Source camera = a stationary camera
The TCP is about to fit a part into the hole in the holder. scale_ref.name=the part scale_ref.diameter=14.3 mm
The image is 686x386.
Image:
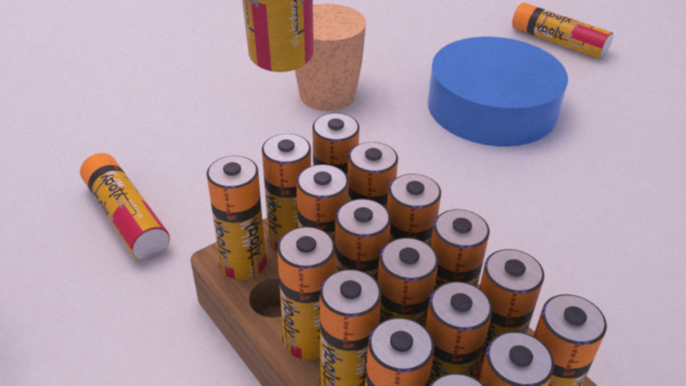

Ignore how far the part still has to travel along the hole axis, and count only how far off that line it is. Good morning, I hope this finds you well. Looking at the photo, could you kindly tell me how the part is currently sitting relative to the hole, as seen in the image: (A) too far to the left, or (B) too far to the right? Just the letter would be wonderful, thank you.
B
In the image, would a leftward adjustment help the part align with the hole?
Yes
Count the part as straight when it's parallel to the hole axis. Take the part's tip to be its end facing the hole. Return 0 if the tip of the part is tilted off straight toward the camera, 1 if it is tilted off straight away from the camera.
1
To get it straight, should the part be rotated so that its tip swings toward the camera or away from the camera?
Toward the camera
